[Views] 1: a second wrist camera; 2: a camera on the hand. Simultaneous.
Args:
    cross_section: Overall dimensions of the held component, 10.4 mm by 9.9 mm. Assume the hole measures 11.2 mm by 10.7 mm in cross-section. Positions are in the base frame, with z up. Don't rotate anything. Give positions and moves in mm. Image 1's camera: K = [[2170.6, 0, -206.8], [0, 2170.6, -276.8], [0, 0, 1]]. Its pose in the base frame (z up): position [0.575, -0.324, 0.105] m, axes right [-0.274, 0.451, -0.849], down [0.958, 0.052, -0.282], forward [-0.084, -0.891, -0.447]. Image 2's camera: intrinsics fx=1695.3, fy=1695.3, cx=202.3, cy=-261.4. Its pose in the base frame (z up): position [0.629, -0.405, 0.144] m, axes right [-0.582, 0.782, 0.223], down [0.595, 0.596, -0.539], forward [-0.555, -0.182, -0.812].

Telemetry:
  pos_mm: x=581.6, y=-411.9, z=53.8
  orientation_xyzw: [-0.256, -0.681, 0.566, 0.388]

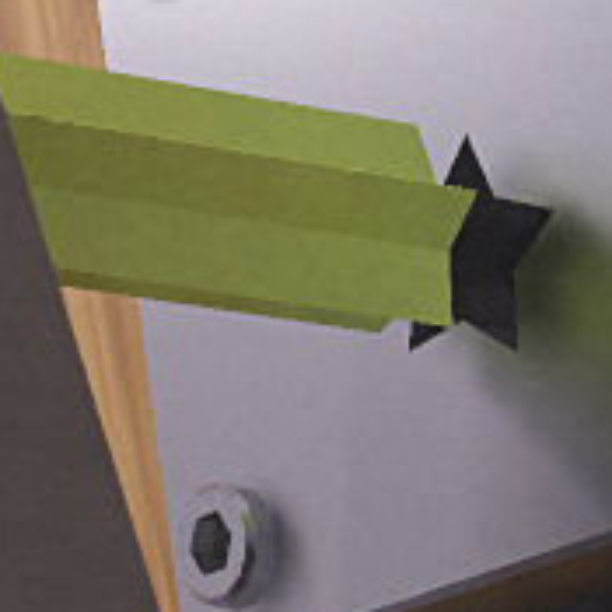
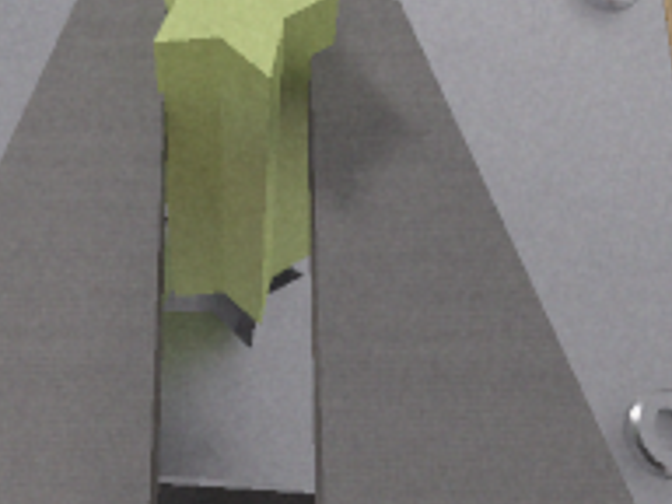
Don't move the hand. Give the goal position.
x=581.6, y=-411.9, z=53.8
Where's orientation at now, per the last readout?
[-0.256, -0.681, 0.566, 0.388]
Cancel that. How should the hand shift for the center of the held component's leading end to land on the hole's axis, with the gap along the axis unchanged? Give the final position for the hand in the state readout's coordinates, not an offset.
x=581.8, y=-411.8, z=53.8
